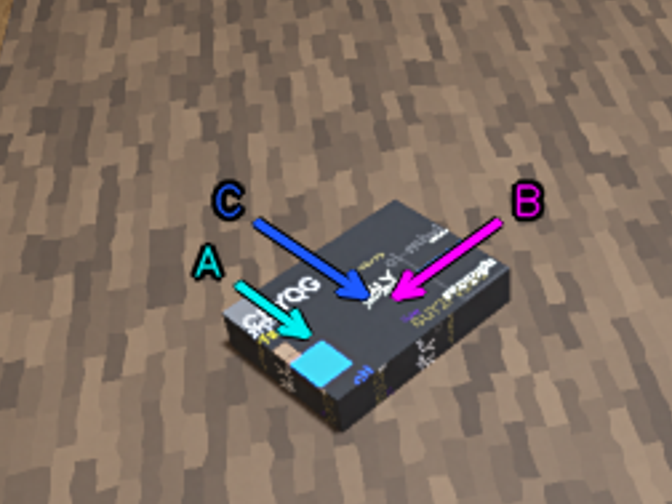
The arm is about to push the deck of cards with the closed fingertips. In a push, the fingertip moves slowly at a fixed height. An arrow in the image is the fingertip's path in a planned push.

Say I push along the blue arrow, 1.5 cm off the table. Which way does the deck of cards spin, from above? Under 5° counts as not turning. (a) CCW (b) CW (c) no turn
c
